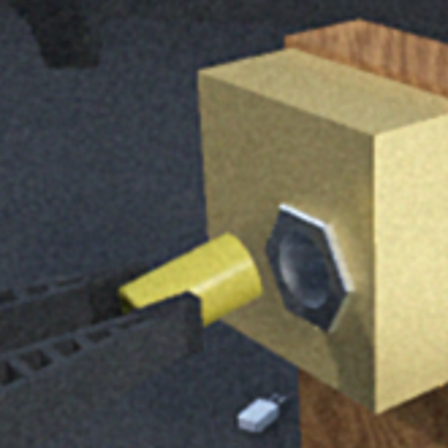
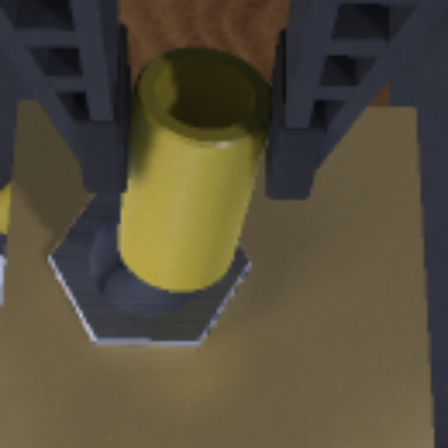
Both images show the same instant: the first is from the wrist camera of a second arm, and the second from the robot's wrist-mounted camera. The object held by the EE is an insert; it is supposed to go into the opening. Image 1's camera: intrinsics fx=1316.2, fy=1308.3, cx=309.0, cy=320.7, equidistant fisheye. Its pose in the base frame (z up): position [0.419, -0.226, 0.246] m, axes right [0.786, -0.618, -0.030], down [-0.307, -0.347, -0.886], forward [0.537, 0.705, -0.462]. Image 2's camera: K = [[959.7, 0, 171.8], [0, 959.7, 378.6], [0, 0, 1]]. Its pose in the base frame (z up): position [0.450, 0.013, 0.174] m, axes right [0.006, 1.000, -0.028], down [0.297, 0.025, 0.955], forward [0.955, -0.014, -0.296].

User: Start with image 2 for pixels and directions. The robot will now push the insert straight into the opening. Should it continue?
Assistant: Not yet. Swing the insert's back end 7° left and 13° to the near side, pivoting on its tip. Move the insert 4 mm left and 5 mm to the far side. Then slide it straight in.
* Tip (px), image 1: x=241, y=265
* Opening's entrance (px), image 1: x=303, y=269
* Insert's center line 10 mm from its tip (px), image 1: x=206, y=284
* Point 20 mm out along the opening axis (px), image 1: x=237, y=293
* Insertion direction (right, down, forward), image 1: [0.79, -0.31, 0.54]
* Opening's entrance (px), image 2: x=149, y=258
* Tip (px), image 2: x=176, y=243
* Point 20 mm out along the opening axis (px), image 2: x=145, y=201
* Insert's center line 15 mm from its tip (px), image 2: x=189, y=174
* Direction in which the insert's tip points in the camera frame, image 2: [-0.12, 0.50, 0.86]
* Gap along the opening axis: 15 mm
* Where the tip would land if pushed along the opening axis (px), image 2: x=176, y=283
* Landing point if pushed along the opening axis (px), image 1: x=291, y=248

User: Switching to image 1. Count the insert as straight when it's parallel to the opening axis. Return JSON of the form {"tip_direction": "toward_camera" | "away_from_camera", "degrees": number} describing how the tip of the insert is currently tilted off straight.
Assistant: {"tip_direction": "toward_camera", "degrees": 13}

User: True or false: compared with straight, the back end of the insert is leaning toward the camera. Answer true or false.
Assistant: false
